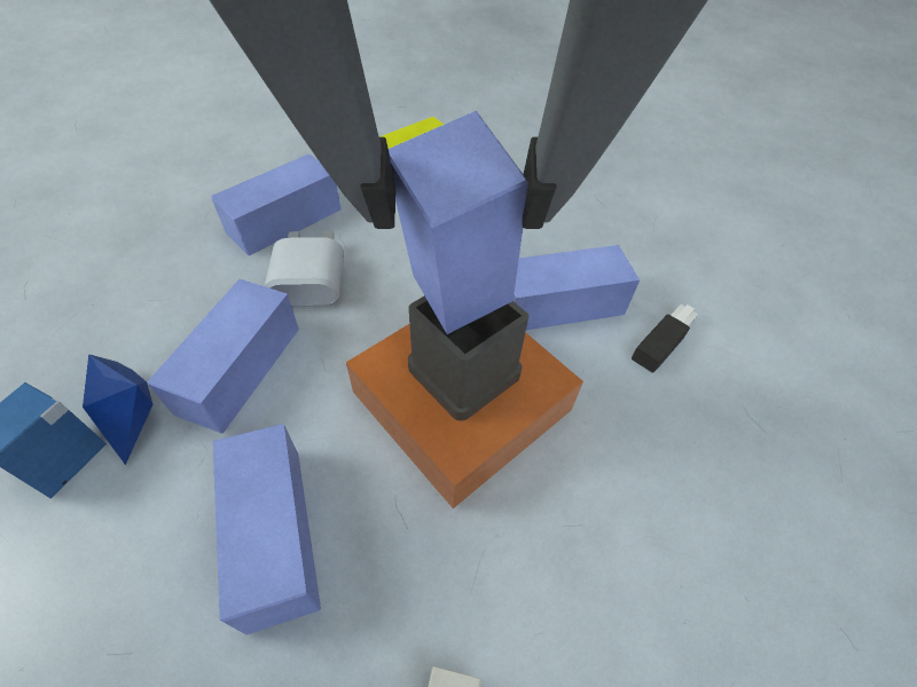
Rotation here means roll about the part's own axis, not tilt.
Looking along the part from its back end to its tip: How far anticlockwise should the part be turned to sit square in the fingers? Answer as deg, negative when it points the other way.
-28

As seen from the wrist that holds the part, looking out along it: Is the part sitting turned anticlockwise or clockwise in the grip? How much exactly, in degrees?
Anticlockwise, 28°

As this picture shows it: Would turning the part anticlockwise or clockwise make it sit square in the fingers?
Clockwise

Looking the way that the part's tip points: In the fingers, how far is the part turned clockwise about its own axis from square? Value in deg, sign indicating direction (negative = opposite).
-28
